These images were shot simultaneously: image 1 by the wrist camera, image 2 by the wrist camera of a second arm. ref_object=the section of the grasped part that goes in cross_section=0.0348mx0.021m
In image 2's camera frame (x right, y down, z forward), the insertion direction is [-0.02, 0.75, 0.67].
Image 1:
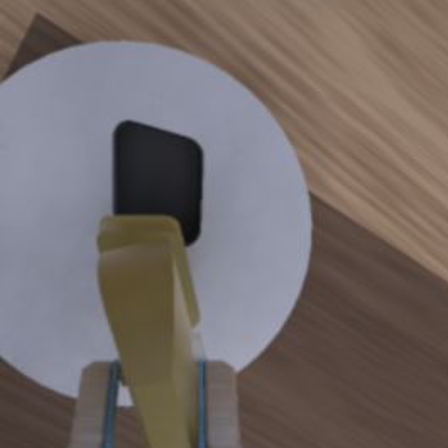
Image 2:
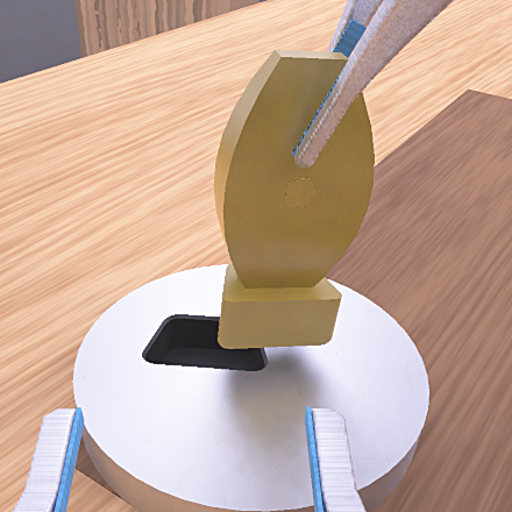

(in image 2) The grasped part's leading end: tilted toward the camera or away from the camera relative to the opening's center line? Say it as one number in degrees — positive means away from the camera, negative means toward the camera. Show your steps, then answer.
Leading end at (269, 327)
50 mm back along its center line: (293, 171)
If it were straight, that would be at (282, 175)
The difference has a component of 5.9 px away from the camera
At about 1.78 px/mm, that's 5.9 / 1.78 = 3.3 mm
Its tail end leans asin(3.3 / 50) = 4° that way, so its leading end points toward the camera
Answer: -4
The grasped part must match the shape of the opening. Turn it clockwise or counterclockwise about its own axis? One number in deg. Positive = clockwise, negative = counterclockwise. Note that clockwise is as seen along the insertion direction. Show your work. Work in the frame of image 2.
Across its leading end, its midline runs from (216, 328) to (319, 325)
Matched to the opening, that would run from (216, 321) to (321, 333)
So it's rolled about 14° counterclockwise
Answer: 14
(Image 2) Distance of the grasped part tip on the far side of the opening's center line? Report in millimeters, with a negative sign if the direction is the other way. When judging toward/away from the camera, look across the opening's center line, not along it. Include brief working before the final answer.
Leading end at (269, 327), opening at (207, 340)
Gap along the axis ≈ 8.6 mm
Pushed straight in, it lands at (267, 348)
Its miss has a component of 4.7 px toward the camera
Scale that way ≈ 2.07 px/mm
Offset = 4.7 / 2.07 = 2.3 mm
Answer: -2.3
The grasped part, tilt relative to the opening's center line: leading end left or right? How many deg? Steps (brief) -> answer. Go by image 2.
Leading end at (269, 327)
50 mm back along its center line: (293, 171)
If it were straight, that would be at (282, 175)
The difference has a component of 11.7 px right
At about 3.9 px/mm, that's 11.7 / 3.9 = 3.0 mm
Its tail end leans asin(3.0 / 50) = 3° that way, so its leading end points left
Answer: Left, 3°
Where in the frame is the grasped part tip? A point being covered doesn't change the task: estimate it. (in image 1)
(150, 266)
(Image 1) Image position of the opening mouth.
(157, 193)
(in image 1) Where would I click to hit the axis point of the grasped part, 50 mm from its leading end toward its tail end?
(157, 347)
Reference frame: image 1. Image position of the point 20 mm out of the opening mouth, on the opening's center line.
(155, 206)
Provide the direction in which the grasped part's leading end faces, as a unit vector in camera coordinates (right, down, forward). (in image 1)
[-0.08, -0.39, 0.92]
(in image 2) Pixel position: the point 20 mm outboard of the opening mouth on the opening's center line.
(207, 290)
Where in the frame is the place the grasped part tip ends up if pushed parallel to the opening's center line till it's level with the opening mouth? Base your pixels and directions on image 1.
(151, 258)
